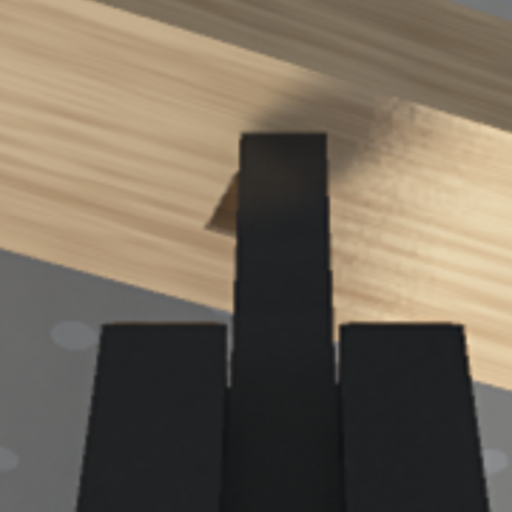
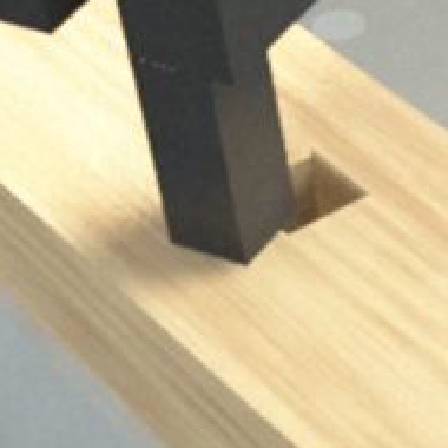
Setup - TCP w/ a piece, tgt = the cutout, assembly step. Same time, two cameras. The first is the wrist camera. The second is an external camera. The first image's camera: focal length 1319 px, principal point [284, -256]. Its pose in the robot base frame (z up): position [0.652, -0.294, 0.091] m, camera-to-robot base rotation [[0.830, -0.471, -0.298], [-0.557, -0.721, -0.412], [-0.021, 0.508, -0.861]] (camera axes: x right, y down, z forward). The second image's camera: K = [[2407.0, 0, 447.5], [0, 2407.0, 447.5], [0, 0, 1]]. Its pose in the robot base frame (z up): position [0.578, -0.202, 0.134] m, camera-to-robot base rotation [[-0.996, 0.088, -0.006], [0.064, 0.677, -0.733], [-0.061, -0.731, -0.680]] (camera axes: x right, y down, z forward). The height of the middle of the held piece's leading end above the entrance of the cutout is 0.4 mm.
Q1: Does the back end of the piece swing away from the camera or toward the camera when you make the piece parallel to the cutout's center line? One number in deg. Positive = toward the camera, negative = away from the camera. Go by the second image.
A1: -1

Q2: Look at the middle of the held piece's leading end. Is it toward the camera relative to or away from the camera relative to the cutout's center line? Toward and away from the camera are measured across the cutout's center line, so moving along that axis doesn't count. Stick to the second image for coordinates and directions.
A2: toward

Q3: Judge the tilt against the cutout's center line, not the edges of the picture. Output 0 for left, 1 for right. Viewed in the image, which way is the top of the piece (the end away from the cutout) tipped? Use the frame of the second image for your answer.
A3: 0

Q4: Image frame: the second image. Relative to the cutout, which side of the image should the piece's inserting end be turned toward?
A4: Left

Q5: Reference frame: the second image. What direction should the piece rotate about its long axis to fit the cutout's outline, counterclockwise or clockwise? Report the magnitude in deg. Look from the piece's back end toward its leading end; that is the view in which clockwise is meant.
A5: 22 degrees clockwise

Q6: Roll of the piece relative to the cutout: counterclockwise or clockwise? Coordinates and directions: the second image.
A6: counterclockwise
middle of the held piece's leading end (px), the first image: [283, 163]
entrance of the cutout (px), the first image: [262, 212]
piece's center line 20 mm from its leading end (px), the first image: [283, 340]
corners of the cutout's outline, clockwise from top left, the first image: [238, 173], [318, 197], [285, 250], [207, 227]
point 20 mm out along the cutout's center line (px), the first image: [254, 395]
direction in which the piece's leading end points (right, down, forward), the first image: [0.00, -0.48, 0.88]
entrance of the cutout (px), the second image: [299, 192]
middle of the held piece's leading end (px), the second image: [234, 227]
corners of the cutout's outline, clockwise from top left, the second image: [233, 190], [310, 152], [364, 193], [287, 233]
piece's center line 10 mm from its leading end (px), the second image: [216, 139]
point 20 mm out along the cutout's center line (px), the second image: [275, 7]
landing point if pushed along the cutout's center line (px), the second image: [234, 231]
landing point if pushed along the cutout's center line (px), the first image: [283, 160]
